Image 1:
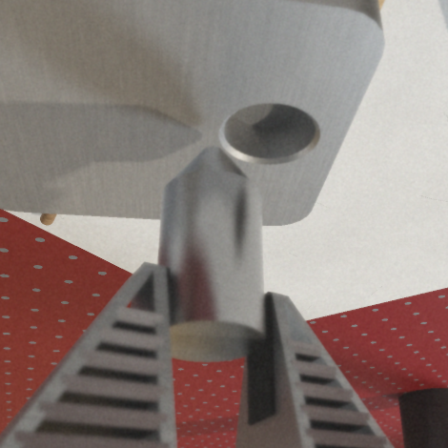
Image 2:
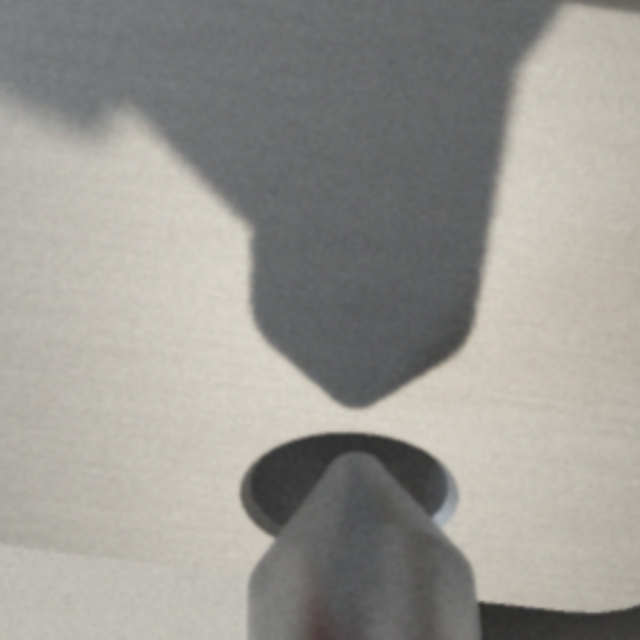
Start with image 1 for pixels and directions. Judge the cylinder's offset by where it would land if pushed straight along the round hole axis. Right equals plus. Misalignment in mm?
-11.9 mm
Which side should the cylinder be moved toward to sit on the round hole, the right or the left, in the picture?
right
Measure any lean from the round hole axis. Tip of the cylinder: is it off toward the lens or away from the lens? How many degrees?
Away from the lens, 3°
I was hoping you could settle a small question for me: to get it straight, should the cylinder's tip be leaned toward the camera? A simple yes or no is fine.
Yes
